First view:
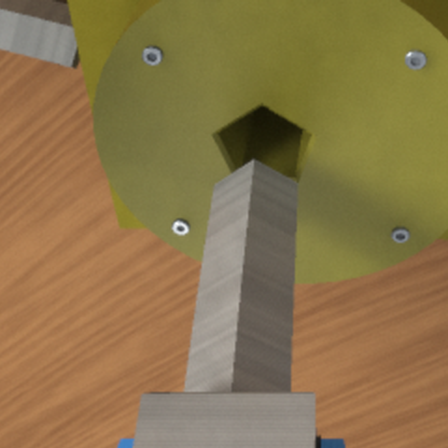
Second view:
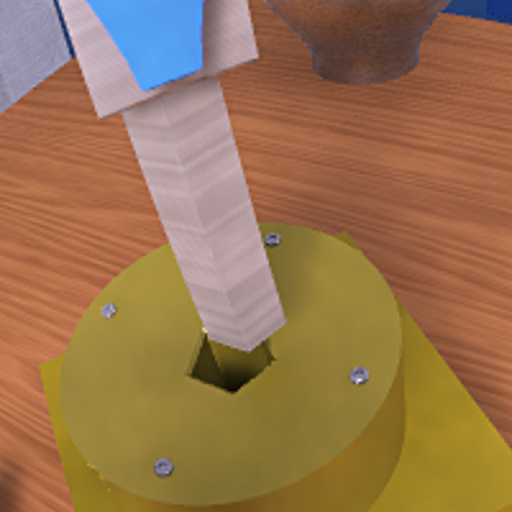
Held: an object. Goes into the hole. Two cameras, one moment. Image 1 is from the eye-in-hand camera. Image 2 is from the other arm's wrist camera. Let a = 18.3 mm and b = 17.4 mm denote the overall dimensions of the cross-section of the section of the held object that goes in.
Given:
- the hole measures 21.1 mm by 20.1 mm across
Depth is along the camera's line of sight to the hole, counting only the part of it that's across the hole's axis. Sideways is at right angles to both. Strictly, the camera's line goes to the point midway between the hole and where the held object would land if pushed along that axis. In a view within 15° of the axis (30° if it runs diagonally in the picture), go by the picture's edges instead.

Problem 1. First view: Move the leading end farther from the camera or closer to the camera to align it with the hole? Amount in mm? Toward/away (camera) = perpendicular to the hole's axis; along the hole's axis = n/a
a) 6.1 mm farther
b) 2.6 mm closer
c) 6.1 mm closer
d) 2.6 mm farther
c
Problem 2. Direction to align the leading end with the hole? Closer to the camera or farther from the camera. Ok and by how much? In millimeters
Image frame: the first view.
6.1 mm closer
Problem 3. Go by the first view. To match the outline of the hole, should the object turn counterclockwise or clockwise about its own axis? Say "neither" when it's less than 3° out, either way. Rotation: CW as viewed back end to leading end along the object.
neither
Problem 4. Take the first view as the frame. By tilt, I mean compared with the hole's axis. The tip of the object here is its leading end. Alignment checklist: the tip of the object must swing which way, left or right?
right
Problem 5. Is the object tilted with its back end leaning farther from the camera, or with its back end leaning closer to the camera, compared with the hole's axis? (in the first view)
closer
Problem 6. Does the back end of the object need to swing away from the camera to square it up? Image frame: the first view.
Yes
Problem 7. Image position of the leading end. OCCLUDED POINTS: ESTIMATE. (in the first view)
(256, 194)
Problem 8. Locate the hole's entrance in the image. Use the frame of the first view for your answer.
(264, 148)
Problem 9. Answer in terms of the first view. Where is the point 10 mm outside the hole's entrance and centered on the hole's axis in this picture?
(259, 175)
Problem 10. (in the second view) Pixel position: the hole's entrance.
(231, 354)
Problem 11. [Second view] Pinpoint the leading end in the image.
(247, 321)
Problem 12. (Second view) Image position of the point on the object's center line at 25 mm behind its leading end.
(218, 239)
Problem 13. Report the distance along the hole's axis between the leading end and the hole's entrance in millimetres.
9.2 mm
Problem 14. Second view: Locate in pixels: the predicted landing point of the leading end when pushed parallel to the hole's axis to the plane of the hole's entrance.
(254, 346)
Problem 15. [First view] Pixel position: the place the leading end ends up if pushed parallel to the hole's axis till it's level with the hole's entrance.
(261, 169)
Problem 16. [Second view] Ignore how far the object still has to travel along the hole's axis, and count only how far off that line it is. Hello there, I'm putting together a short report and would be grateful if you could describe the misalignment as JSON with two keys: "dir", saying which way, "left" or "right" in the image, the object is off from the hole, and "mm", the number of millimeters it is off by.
{"dir": "right", "mm": 6.1}
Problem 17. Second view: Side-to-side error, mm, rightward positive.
6.1 mm
